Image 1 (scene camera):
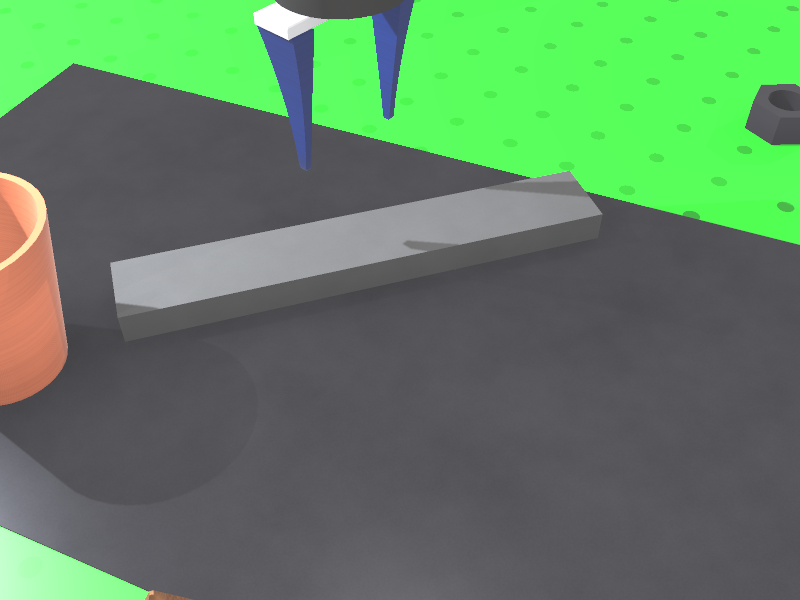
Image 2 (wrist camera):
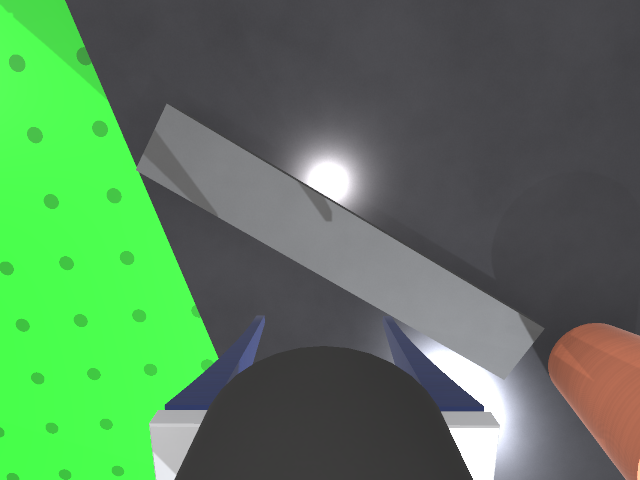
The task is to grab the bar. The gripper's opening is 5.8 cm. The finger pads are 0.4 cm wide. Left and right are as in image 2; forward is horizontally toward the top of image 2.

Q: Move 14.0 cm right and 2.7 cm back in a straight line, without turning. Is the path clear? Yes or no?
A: No
